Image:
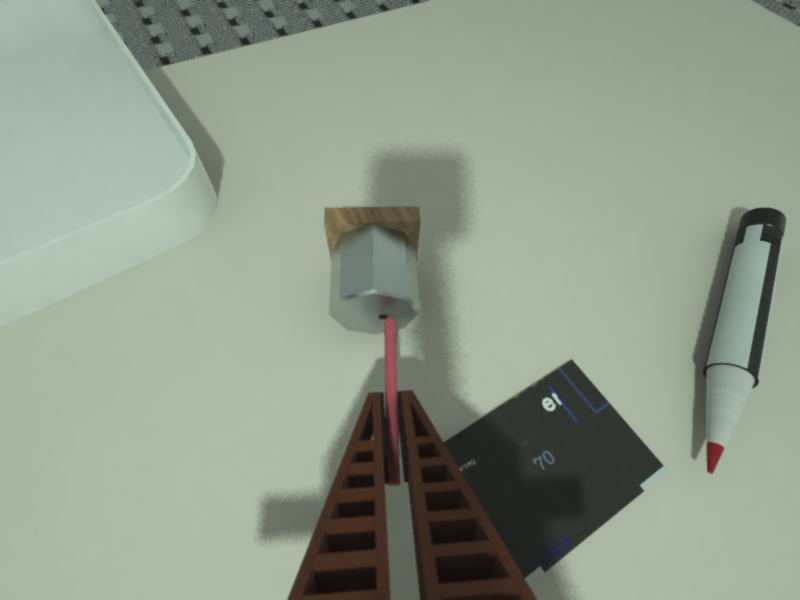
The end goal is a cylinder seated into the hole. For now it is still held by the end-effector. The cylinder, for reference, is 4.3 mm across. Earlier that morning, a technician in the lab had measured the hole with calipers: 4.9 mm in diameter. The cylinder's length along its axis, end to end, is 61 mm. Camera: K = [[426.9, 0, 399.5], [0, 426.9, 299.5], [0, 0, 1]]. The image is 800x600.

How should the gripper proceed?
Swing the cylinder's rear end 4° to the far side, pivoting on its leading end. Shift the cylinder 2.3 mm left and 5.0 mm to the far side. Then slide it straight in.
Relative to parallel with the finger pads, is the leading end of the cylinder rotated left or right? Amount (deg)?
Right, 2°
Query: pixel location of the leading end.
[389, 318]
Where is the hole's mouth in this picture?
[383, 317]
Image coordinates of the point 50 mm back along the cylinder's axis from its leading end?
[392, 448]
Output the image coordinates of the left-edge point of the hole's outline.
[377, 317]
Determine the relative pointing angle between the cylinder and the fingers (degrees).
28°
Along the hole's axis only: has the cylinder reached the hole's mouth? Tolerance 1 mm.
No
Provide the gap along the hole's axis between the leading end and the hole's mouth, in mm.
3.0 mm
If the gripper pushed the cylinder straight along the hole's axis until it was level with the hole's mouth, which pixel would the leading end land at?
[389, 311]
